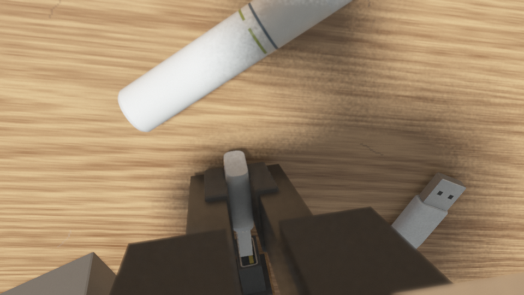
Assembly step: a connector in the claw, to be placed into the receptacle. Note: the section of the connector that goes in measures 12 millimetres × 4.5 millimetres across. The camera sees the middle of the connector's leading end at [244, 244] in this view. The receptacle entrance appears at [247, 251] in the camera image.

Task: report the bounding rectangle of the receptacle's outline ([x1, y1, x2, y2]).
[238, 238, 256, 266]

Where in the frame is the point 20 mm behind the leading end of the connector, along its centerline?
[239, 199]

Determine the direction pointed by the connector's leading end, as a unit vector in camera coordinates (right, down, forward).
[0.06, 0.83, 0.55]

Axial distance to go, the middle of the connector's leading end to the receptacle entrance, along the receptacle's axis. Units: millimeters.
6.3 mm

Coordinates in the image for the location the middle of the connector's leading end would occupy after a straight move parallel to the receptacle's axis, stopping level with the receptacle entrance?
[246, 256]

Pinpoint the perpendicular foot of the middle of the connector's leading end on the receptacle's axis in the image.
[244, 239]

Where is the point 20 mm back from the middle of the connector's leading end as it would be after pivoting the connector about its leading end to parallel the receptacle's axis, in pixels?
[235, 200]

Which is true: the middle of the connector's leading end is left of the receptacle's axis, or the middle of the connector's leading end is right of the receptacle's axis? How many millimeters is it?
0.4 mm left

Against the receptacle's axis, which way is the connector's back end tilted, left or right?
right

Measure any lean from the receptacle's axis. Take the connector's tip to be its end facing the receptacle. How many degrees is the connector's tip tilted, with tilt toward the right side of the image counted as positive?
-4°

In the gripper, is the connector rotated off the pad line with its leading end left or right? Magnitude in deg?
0 degrees

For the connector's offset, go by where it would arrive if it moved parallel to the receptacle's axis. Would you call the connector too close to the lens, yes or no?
Yes

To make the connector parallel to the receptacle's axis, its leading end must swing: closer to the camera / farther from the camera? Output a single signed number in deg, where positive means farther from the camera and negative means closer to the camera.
1

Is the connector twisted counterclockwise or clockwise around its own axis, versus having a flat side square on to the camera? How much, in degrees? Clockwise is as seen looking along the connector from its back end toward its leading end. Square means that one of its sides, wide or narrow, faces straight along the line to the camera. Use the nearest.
3 degrees counterclockwise

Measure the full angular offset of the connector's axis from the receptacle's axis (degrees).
4
